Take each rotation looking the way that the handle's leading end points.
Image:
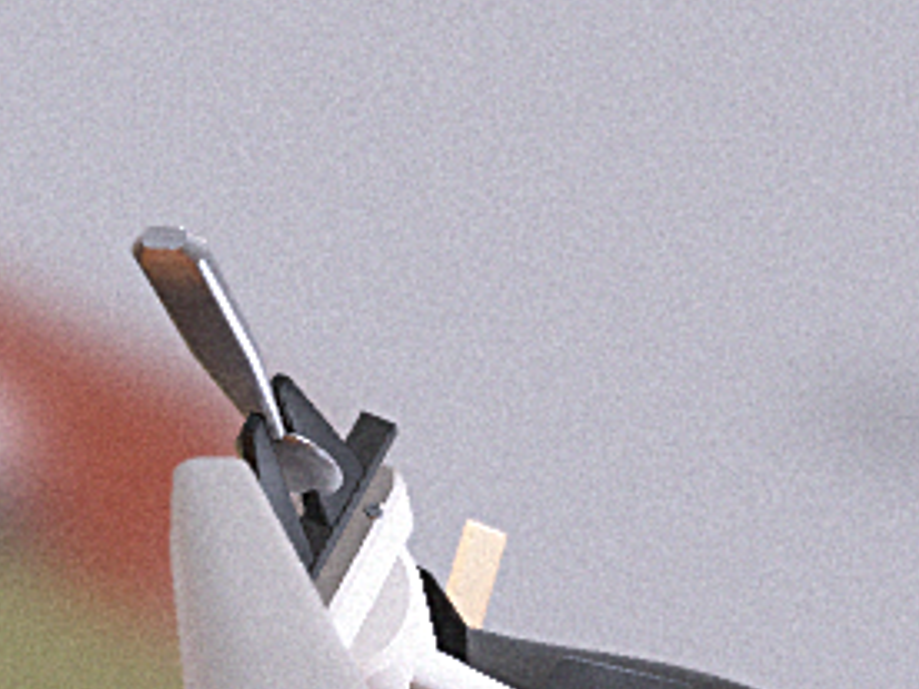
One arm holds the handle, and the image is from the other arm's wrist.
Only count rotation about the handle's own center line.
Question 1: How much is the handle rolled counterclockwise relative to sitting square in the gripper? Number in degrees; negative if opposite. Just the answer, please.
-16
